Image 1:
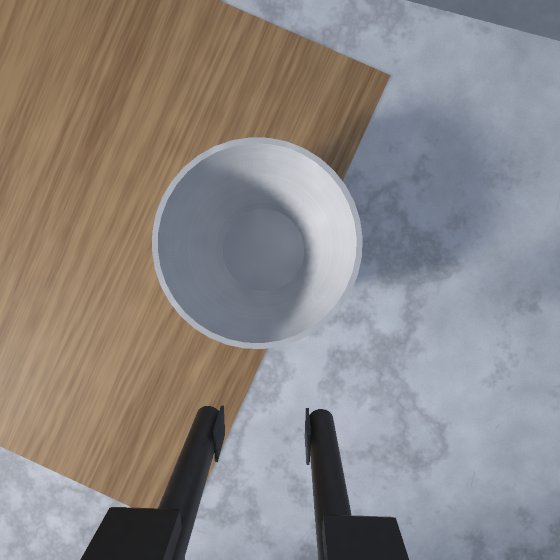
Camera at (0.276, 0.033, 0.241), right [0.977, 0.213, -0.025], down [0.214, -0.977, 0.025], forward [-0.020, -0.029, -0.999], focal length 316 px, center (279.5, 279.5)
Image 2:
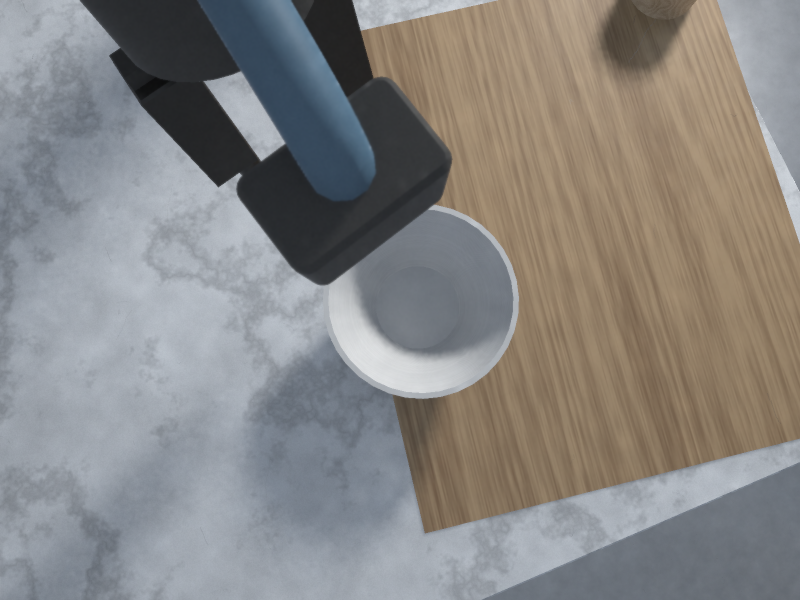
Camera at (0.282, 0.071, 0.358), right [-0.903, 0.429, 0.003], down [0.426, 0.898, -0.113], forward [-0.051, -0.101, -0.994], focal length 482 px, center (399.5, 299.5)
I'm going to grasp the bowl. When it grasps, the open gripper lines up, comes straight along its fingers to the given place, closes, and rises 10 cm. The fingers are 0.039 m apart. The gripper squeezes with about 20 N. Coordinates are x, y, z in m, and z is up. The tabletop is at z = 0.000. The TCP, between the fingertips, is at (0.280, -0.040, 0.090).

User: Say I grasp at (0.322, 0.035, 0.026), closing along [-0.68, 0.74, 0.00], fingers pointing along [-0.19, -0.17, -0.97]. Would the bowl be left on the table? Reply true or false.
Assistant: true
